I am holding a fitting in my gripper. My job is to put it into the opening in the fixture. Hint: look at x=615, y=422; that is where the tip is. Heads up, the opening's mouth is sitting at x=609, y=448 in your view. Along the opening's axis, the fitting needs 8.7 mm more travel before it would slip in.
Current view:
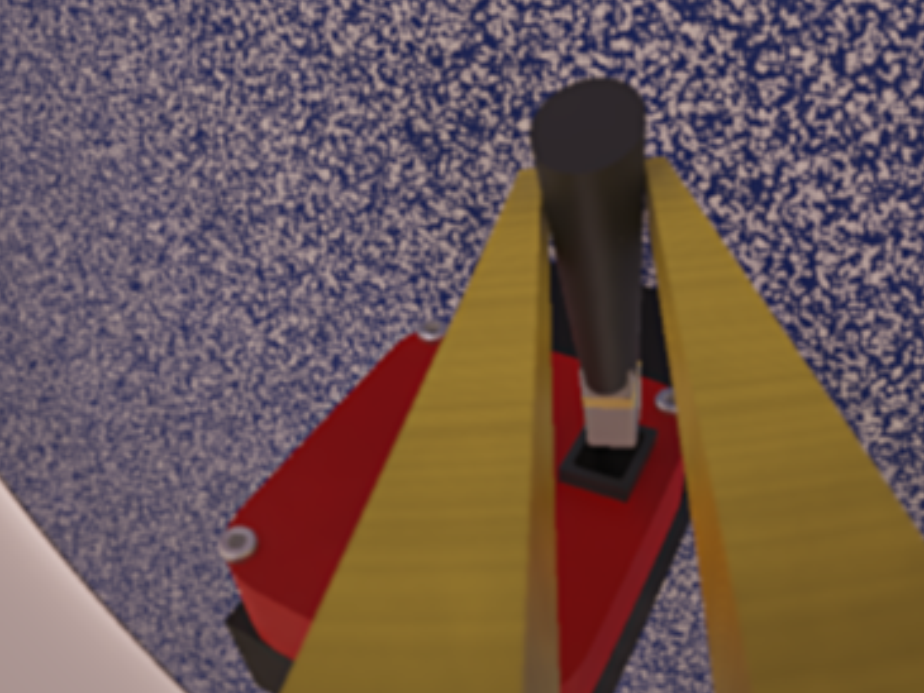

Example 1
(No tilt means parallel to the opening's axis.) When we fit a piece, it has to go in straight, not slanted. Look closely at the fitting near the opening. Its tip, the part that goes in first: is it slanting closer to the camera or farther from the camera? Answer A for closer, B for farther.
B
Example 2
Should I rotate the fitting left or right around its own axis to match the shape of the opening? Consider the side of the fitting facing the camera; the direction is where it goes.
Left
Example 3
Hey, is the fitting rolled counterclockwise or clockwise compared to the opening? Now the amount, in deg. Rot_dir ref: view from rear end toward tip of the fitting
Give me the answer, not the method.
14.7° counterclockwise
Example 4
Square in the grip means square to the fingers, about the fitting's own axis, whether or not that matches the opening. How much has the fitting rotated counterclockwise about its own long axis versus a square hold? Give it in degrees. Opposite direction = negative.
-9.5
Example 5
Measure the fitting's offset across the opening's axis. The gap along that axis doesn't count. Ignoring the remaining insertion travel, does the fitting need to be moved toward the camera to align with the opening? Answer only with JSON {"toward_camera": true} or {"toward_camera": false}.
{"toward_camera": false}
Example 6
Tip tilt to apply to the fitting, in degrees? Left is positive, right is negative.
+6.1°
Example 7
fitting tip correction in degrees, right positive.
-6.1
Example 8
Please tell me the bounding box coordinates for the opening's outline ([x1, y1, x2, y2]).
[571, 419, 646, 480]
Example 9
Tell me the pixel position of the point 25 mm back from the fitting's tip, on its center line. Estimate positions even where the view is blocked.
x=605, y=306
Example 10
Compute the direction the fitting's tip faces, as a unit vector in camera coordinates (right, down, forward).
[0.10, 0.85, 0.51]
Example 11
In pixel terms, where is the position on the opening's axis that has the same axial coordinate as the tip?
x=612, y=412
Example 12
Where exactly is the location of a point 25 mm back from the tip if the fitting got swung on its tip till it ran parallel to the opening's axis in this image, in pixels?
x=624, y=299
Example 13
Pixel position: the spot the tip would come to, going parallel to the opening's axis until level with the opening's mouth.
x=612, y=458
